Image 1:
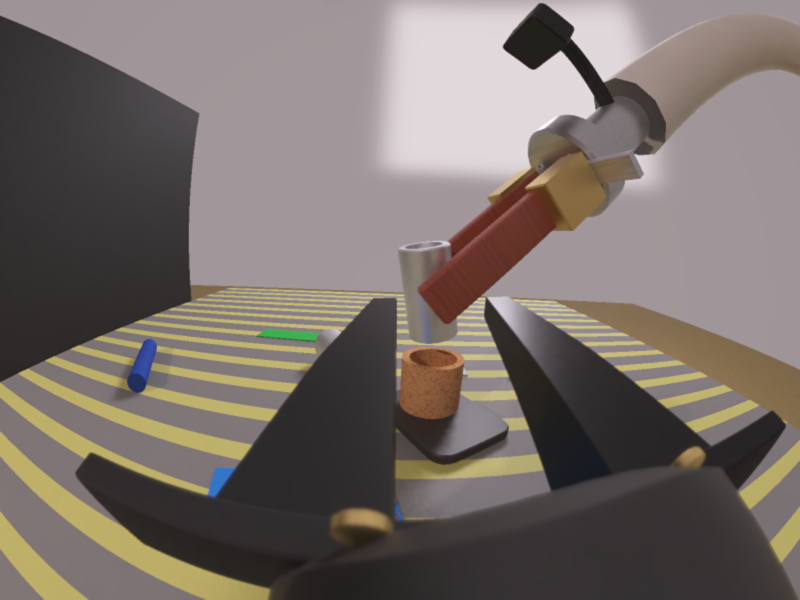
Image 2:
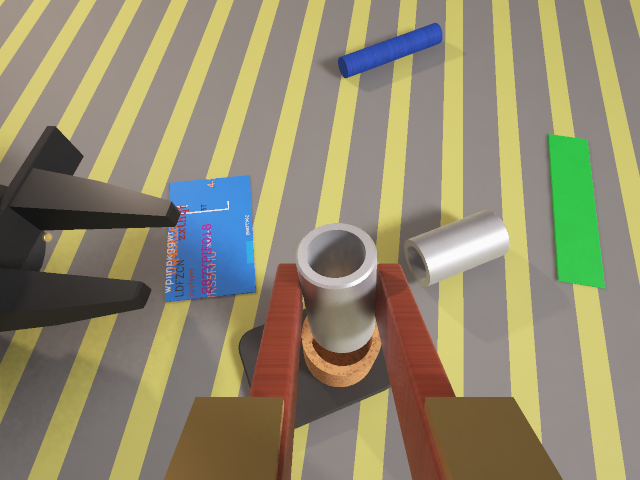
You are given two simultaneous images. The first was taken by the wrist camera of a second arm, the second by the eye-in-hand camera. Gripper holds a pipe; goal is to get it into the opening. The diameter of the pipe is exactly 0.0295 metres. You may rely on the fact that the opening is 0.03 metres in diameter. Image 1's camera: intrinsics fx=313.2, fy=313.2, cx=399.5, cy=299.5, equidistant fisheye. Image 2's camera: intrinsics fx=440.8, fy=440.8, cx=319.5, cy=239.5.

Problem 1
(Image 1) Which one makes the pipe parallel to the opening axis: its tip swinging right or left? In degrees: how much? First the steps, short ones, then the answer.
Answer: Tip at (433, 332)
50 mm back along its center line: (424, 250)
If it were straight, that would be at (438, 249)
The difference has a component of 14.1 px left
At about 1.77 px/mm, that's 14.1 / 1.77 = 8.0 mm
Its upper end leans asin(8.0 / 50) = 9° that way, so its tip points right
So: left, 9 degrees

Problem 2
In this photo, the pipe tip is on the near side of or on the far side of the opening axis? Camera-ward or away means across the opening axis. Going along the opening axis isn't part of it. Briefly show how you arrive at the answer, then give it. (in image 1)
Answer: Image 1: tip at (433, 332), opening at (433, 357)
Image 2: tip at (342, 322), opening at (341, 334)
Let g be the gap along the axis, d the offset away from image 1's camera, and s the offset to the right in image 1
s ≈ -1.1 mm
In image 1 it looks 14.8 mm out along the axis: 0.93 g + 0.36 d = 14.8
In image 2 it looks -0.7 mm across the axis (right is positive): 1.0 d - 0.1 s = -0.7
Solving: g = 16.2 mm, d = -0.8 mm
So: near side

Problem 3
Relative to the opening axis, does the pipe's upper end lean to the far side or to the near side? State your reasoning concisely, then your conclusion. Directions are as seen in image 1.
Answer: If it were straight, the pipe would be seen about 73° from end-on
It's seen about 66° from end-on
Its upper end leans 73 - 66 = 7° to the near side, so its tip points to the far side
So: near side
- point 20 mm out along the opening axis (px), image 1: (435, 326)
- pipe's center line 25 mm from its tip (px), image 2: (339, 293)
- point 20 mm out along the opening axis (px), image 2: (343, 322)
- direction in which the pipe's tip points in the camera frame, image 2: [0.08, 0.62, 0.78]
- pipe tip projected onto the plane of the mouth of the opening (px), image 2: (340, 332)
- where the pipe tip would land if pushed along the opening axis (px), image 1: (431, 357)
